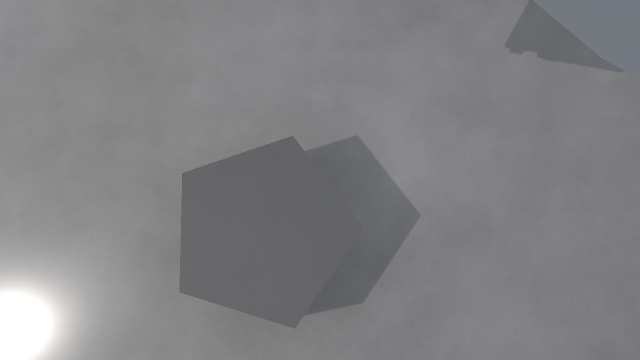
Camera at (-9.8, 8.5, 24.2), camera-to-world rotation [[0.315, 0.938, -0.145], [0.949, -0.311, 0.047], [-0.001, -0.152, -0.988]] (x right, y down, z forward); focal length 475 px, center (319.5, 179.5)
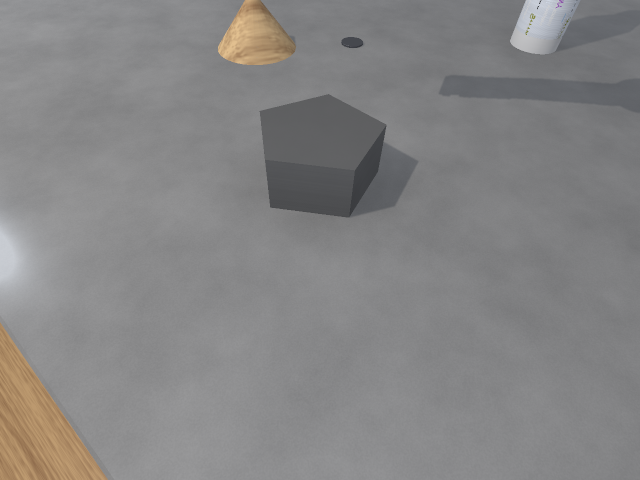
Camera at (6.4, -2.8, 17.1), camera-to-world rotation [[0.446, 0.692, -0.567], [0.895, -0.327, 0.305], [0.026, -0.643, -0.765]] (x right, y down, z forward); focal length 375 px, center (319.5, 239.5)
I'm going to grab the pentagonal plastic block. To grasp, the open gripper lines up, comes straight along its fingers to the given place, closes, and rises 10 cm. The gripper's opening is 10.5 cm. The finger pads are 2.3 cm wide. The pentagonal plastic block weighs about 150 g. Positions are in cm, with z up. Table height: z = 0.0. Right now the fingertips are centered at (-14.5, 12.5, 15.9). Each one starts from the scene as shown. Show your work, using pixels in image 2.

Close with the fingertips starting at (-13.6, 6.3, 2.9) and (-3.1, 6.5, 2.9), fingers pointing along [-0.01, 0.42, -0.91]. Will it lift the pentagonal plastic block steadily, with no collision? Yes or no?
Open fingertips: (302, 125) and (392, 231)
Their height above the table: 2.9 cm
Way in: a finger hits the pentagonal plastic block at (277, 117).
Answer: No

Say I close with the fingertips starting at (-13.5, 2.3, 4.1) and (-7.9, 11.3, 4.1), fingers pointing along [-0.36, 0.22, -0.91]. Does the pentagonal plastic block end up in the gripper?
Open fingertips: (243, 124) and (417, 137)
Their height above the table: 4.1 cm
Way in: clear.
The fingers overlap it by 0.2 cm from their tips.
They meet a corner or a slope.
That's too steep for friction to hold.
Answer: No

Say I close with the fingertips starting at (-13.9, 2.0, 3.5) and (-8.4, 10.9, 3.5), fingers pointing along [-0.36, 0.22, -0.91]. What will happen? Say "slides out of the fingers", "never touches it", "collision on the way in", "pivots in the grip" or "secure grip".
Open fingertips: (237, 130) and (406, 143)
Their height above the table: 3.5 cm
Way in: clear.
The fingers overlap it by 0.9 cm from their tips.
They meet a corner or a slope.
That's too steep for friction to hold.
Answer: slides out of the fingers

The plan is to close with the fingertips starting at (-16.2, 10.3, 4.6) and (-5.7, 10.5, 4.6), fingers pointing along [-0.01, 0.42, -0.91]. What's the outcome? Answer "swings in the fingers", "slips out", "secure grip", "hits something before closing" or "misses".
Open fingertips: (339, 70) and (433, 154)
Their height above the table: 4.6 cm
Way in: clear.
Between the pads: nothing. They close 0.4 cm short of it.
Answer: misses
